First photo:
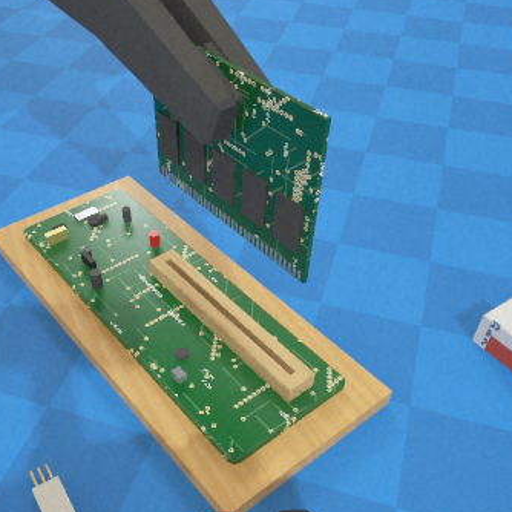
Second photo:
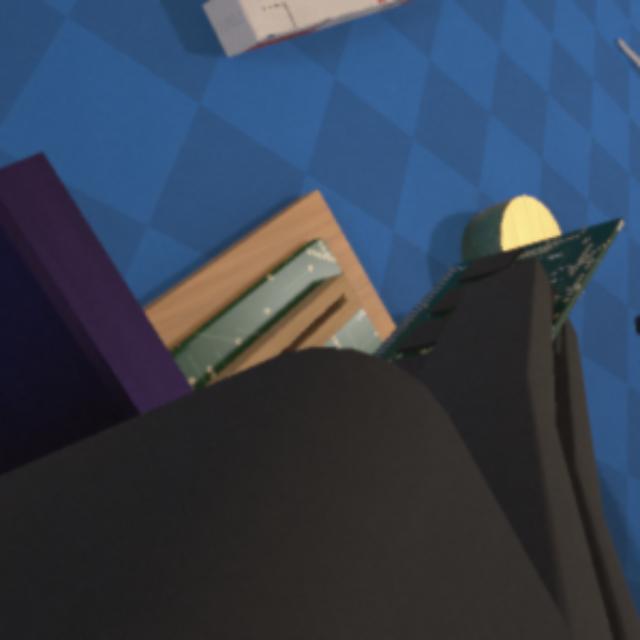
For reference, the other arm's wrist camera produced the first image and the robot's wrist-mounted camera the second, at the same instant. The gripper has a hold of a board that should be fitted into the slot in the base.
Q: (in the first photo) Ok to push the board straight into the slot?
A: Yes. It's lined up and straight, so push it straight in.
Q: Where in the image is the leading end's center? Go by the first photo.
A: x=225, y=222
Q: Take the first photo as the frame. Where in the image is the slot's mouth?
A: x=224, y=311
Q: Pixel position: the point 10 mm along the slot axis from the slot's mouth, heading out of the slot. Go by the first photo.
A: x=224, y=291
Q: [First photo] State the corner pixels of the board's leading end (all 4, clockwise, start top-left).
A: x=161, y=174, x=165, y=173, x=303, y=279, x=299, y=281
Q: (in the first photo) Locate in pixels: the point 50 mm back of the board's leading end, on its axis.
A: x=228, y=68
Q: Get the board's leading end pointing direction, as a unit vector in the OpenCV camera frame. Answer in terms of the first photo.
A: [0.00, 0.69, 0.73]
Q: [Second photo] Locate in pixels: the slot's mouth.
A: x=260, y=378
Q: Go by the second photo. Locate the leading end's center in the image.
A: x=378, y=351
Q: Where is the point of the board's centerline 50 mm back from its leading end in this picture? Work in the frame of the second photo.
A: x=563, y=309
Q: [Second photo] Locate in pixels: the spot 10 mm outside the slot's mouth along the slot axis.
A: x=286, y=372
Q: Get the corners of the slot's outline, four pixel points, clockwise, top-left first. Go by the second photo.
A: x=143, y=481, x=342, y=295, x=346, y=302, x=149, y=489
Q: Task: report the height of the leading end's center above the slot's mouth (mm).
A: 41.2 mm
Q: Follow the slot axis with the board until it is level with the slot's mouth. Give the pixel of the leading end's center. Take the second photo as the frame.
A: x=260, y=378
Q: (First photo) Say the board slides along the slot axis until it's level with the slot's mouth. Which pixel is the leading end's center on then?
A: x=224, y=311
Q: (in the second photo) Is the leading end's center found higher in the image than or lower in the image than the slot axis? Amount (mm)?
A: Lower, 0.1 mm
